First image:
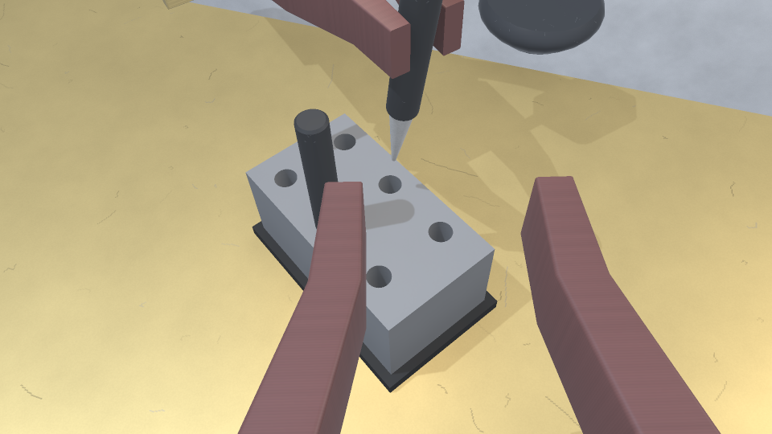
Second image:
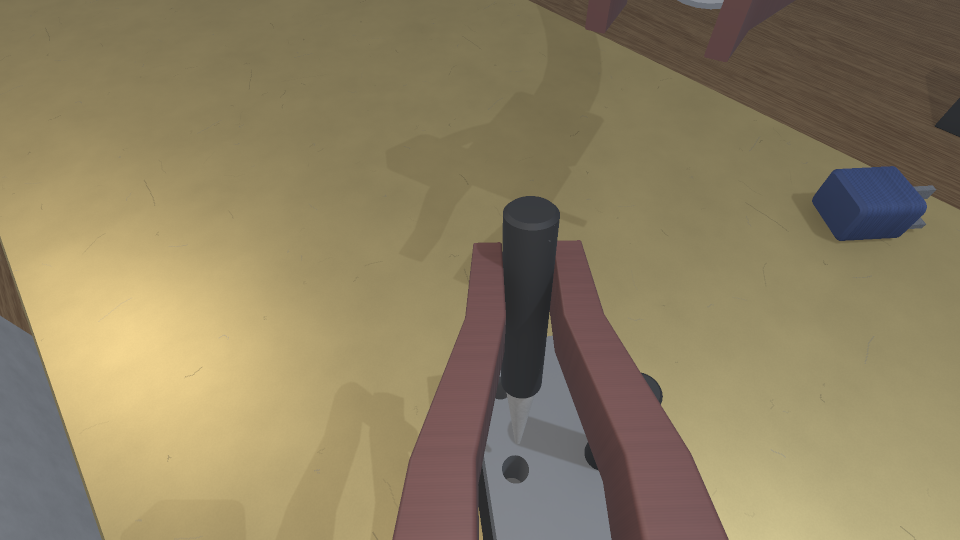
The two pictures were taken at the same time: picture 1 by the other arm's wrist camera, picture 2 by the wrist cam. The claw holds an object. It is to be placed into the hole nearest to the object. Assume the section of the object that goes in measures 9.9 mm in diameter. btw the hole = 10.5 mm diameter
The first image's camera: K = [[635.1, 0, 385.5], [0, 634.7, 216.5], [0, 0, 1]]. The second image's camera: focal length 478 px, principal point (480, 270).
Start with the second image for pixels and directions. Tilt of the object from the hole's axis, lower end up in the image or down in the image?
Down
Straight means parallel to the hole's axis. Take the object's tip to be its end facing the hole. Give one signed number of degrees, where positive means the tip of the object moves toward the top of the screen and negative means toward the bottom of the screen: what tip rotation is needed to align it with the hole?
11
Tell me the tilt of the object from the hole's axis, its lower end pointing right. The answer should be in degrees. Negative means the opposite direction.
0
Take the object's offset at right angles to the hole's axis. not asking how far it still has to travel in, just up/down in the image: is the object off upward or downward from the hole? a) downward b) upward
b
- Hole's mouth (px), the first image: (390, 184)
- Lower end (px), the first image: (393, 159)
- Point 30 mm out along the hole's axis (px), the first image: (388, 139)
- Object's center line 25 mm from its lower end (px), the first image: (399, 125)
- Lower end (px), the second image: (517, 441)
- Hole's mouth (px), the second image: (515, 469)
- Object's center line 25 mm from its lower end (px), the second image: (520, 402)
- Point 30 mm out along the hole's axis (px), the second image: (519, 445)
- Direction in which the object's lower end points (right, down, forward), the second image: [0.02, 0.74, 0.67]
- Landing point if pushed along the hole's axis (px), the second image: (515, 458)
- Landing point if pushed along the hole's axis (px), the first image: (394, 190)
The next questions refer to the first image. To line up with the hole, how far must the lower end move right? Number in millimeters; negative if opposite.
-2
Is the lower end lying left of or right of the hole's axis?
Right
